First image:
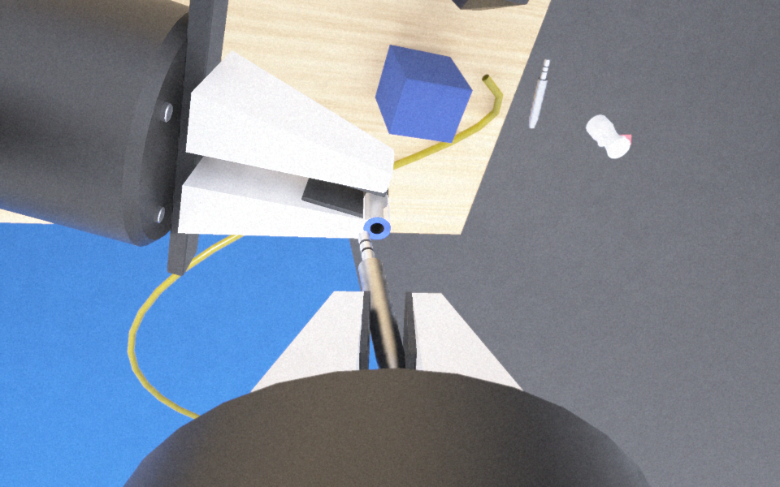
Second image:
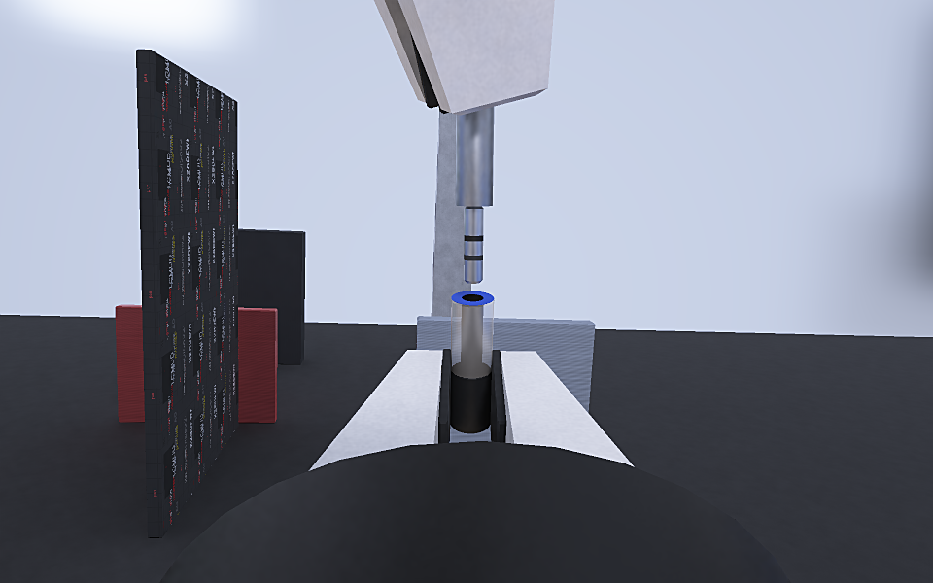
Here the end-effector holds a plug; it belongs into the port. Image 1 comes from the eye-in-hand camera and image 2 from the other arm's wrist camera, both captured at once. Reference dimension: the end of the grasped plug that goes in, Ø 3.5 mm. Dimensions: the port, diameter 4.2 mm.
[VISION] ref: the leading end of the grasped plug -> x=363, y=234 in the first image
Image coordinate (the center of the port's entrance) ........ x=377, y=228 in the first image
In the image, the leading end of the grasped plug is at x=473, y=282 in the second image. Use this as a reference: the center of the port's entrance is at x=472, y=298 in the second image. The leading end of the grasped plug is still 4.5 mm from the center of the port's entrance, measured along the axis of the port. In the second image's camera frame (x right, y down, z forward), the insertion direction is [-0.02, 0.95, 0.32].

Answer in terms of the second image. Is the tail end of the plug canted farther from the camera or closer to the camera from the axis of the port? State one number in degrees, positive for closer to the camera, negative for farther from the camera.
-8

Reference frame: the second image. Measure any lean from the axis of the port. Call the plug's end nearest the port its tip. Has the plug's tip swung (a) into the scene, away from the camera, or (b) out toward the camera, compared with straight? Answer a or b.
b

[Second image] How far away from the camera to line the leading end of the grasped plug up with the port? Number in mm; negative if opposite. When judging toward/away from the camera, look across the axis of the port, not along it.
4.2

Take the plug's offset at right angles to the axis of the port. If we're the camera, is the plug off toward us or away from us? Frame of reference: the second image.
toward us
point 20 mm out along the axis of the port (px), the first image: x=378, y=272
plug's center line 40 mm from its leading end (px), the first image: x=387, y=341
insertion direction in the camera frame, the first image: [-0.03, -0.62, 0.79]
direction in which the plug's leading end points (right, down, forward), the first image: [-0.17, -0.64, 0.75]
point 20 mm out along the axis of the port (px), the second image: x=474, y=194
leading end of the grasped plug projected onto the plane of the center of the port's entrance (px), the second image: x=472, y=305
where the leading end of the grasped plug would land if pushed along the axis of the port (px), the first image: x=363, y=225
